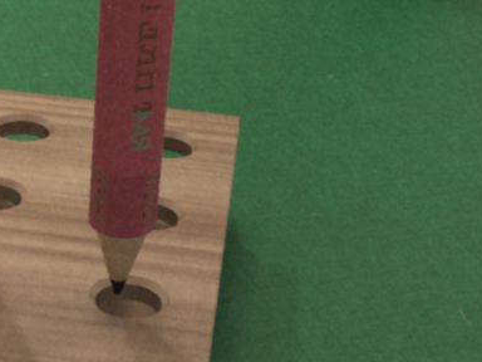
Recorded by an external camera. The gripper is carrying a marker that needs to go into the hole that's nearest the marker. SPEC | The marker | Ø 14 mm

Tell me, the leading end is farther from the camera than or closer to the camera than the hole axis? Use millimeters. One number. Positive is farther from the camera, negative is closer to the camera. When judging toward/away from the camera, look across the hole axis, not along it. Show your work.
Leading end at [117, 293], hole at [129, 296]
Gap along the axis ≈ 1.9 mm
Pushed straight in, it lands at [116, 300]
Its miss has a component of 5.5 px closer to the camera
Scale that way ≈ 2.5 px/mm
Offset = 5.5 / 2.5 = 2.2 mm
Answer: -2.2

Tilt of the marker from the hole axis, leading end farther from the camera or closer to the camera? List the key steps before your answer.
If it were straight, the marker would be seen about 58° from end-on
It's seen about 55° from end-on
Its rear end leans 58 - 55 = 3° closer to the camera, so its leading end points farther from the camera
Answer: farther

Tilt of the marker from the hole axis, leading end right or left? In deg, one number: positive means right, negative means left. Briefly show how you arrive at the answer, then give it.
Leading end at [117, 293]
50 mm back along its center line: [132, 77]
If it were straight, that would be at [135, 73]
The difference has a component of 3.0 px left
At about 5.22 px/mm, that's 3.0 / 5.22 = 0.6 mm
Its rear end leans asin(0.6 / 50) = 1° that way, so its leading end points right
Answer: +1
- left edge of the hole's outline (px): [95, 293]
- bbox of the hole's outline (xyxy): [95, 278, 162, 314]
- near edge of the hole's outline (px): [127, 314]
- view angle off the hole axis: 58°
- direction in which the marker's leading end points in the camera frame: [-0.02, 0.81, 0.58]
